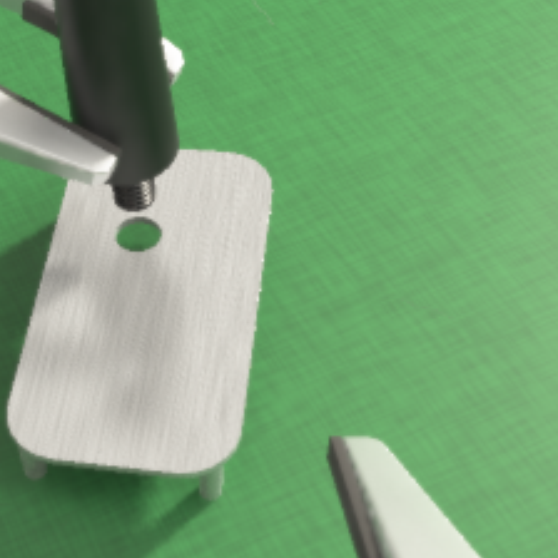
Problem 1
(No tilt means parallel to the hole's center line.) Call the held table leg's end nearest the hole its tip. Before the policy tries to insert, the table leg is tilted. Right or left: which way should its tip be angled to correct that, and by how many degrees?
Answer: Left, 4 degrees
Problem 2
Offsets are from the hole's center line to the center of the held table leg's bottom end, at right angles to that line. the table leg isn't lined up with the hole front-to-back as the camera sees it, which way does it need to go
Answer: forward, toward the camera
